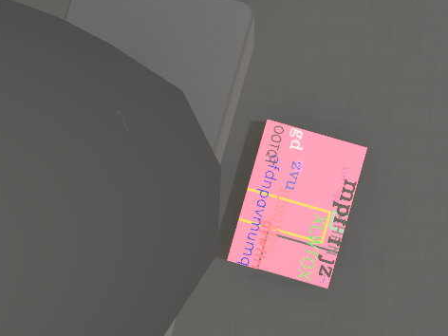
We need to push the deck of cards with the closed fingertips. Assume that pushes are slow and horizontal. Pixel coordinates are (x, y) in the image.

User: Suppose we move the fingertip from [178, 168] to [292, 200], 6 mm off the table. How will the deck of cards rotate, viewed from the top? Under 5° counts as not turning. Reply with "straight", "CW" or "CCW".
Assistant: straight
